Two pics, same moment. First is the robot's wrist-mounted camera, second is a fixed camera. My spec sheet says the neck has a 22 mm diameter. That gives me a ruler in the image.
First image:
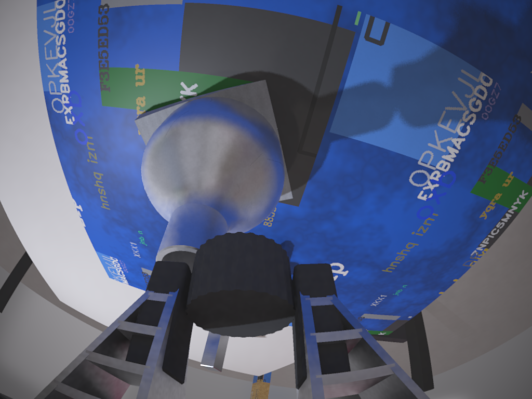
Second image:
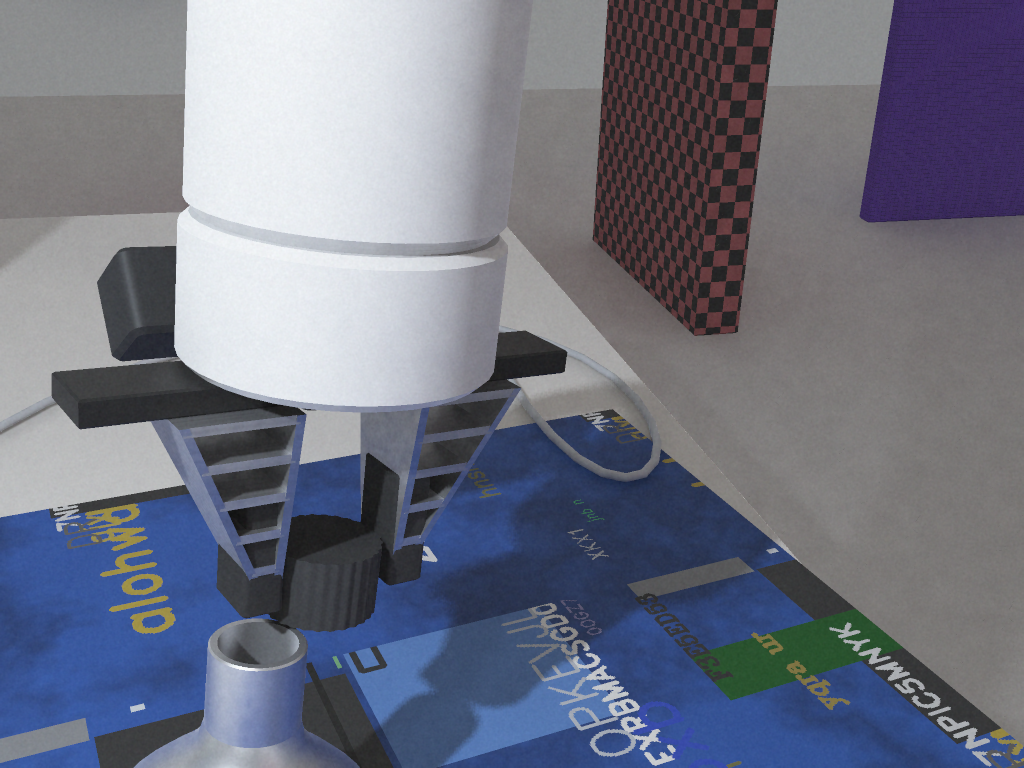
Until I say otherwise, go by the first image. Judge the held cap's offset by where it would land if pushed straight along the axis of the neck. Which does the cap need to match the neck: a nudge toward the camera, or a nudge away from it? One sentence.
It needs a nudge away from the camera.
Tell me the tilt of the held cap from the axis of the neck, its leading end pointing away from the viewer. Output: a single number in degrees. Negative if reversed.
0
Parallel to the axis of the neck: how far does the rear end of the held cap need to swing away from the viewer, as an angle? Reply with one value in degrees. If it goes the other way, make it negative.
0
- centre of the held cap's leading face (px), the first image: (241, 265)
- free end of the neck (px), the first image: (188, 269)
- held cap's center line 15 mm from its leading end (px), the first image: (240, 311)
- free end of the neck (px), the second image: (258, 642)
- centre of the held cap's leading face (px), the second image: (317, 602)
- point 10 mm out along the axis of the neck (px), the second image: (261, 603)
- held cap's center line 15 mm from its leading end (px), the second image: (324, 545)
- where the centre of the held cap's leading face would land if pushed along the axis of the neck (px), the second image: (316, 613)
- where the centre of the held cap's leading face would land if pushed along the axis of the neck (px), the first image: (242, 257)
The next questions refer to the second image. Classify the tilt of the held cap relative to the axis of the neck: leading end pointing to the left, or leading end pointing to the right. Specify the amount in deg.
left, 1 degree
